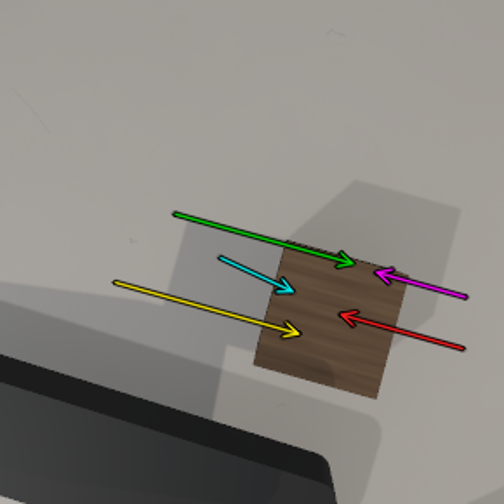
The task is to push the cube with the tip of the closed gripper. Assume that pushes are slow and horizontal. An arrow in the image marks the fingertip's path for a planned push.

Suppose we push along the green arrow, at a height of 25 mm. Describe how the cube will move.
It slides, and turns clockwise by about 40° (seen from above).
